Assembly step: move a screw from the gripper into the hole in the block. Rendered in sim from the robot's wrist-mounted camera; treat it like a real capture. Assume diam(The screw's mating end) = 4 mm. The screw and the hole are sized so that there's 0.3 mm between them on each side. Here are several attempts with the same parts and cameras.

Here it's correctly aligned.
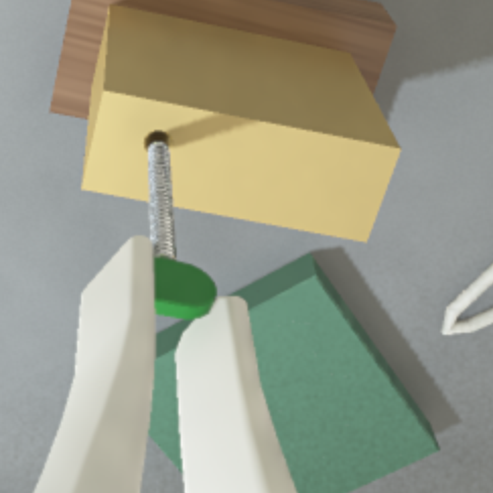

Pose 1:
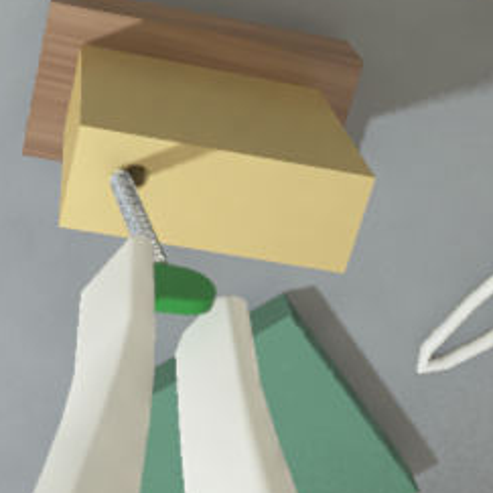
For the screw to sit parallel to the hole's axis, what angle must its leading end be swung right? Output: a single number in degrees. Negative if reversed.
+7

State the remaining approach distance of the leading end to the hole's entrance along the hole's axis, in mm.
1.4 mm

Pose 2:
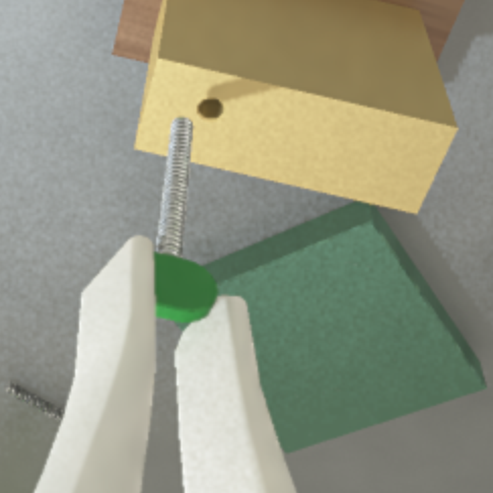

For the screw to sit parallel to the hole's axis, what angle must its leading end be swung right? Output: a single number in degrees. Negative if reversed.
0

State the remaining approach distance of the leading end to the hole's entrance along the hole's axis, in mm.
7.3 mm

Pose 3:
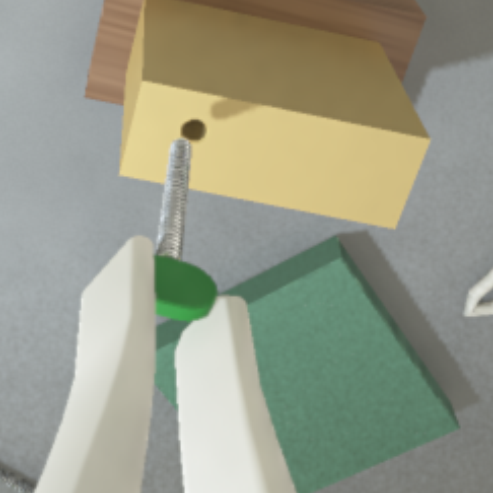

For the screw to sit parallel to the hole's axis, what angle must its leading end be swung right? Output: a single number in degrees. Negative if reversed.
-4

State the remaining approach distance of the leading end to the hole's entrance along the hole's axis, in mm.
9.0 mm

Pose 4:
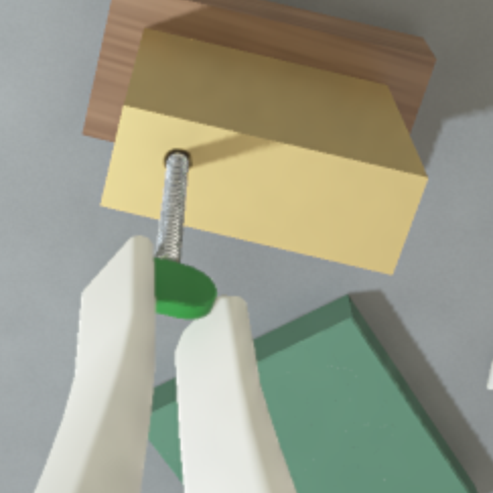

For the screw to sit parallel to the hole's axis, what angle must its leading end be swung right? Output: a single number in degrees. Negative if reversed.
0

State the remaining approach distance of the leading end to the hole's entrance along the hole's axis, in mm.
0.4 mm

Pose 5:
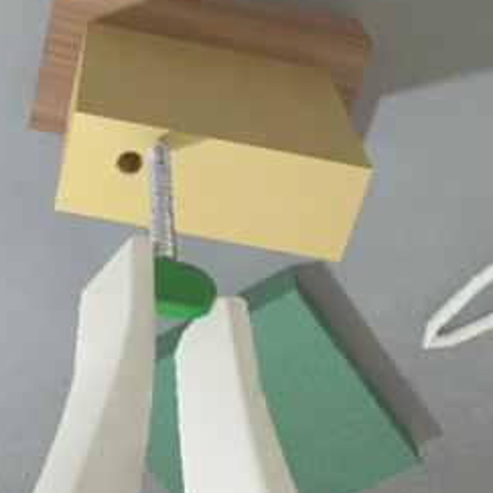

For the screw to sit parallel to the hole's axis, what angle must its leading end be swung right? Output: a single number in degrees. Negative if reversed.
0

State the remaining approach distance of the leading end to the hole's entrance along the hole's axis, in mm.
1.9 mm

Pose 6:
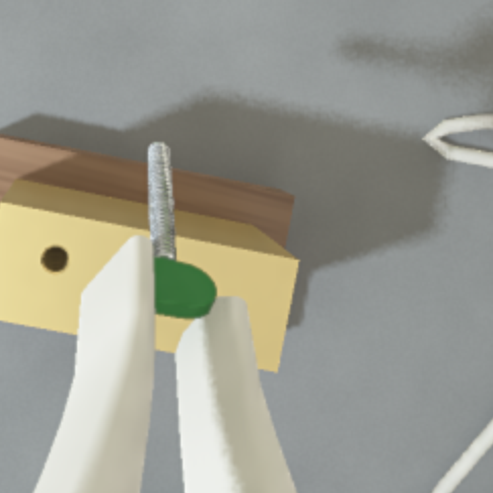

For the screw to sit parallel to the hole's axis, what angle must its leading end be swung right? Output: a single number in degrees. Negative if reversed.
-3

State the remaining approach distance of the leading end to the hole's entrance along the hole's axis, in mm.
Can't tell exactly from nearly end-on: roughly 0 to 9 mm. A look from the side would help.

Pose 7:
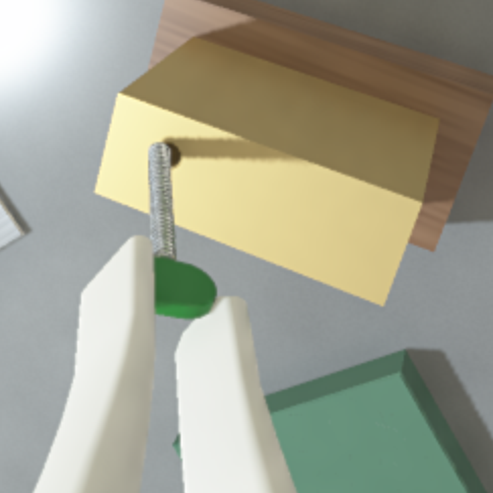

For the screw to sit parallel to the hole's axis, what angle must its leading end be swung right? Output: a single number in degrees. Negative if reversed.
+20

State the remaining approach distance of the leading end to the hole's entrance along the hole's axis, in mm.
1.2 mm
